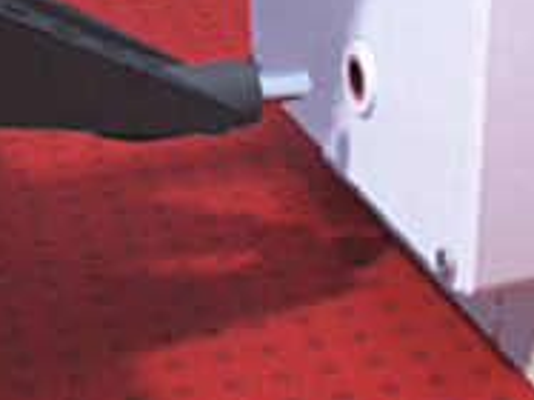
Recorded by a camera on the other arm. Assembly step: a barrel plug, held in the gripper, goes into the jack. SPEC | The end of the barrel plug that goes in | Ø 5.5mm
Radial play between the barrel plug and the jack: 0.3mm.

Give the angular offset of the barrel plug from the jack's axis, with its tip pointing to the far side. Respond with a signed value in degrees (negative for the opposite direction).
6
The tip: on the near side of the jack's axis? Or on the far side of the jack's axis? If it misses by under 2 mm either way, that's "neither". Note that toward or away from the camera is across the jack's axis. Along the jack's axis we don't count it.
neither
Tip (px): (306, 81)
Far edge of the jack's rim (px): (349, 79)
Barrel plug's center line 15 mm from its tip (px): (226, 94)
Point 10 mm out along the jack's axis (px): (302, 86)
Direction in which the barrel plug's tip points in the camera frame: [0.88, -0.15, 0.46]
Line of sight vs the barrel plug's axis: 64°
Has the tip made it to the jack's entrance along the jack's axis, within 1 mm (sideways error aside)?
No
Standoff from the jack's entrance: 9 mm
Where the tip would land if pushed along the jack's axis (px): (355, 74)
